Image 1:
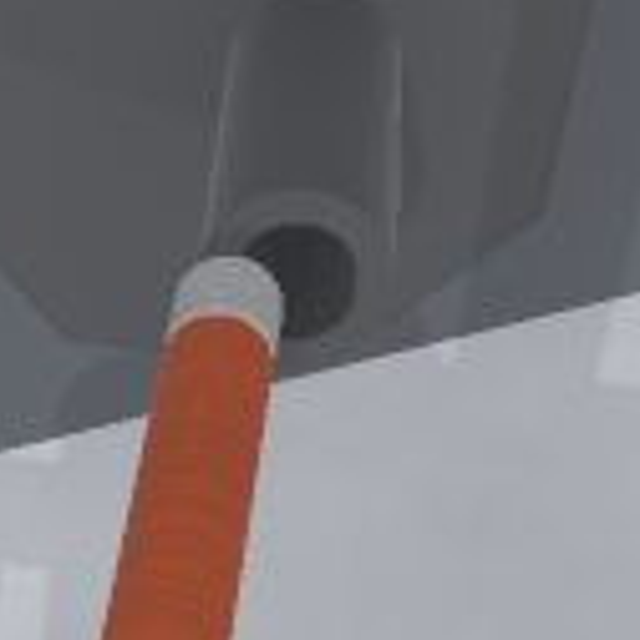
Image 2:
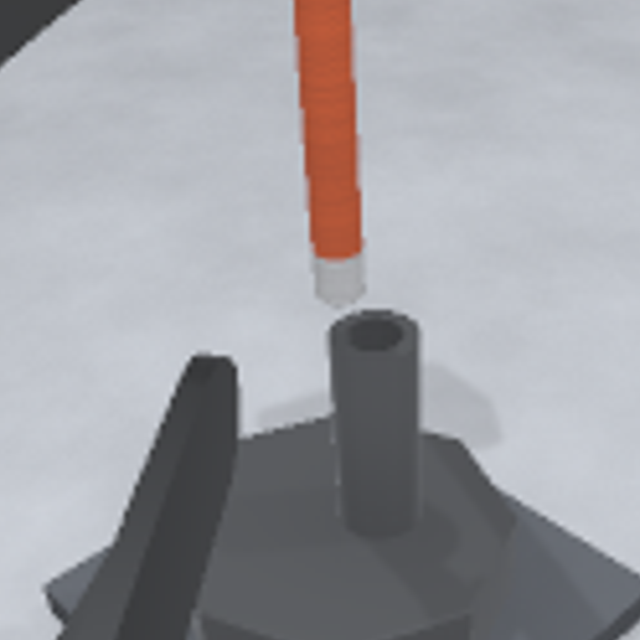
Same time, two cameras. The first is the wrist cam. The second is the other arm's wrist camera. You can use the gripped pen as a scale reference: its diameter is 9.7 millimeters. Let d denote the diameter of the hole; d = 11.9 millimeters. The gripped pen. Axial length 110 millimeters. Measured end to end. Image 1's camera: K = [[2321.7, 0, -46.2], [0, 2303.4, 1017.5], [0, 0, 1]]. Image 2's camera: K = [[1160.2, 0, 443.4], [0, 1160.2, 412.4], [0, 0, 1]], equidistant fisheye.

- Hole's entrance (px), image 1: [295, 283]
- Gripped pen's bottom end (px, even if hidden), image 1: [229, 300]
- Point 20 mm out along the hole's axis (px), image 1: [285, 393]
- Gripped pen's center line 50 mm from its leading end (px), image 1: [166, 636]
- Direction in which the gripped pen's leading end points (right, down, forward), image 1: [0.17, -0.72, 0.67]
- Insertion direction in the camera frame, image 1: [0.14, -0.71, 0.69]
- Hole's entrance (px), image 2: [374, 334]
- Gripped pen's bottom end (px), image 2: [340, 294]
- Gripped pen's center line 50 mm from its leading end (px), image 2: [325, 55]
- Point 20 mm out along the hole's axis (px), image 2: [372, 246]
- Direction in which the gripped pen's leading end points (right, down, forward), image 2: [0.01, 0.77, 0.64]
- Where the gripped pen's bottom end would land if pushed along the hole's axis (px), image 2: [342, 334]
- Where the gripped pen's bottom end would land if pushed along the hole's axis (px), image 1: [235, 251]
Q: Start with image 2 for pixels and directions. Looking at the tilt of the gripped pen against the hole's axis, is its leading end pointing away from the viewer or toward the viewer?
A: Away
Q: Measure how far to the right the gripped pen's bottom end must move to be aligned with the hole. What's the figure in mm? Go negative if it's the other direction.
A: 6.4
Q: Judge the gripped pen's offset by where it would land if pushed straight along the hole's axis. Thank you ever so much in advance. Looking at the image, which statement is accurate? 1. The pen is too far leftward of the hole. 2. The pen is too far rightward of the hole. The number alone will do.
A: 1
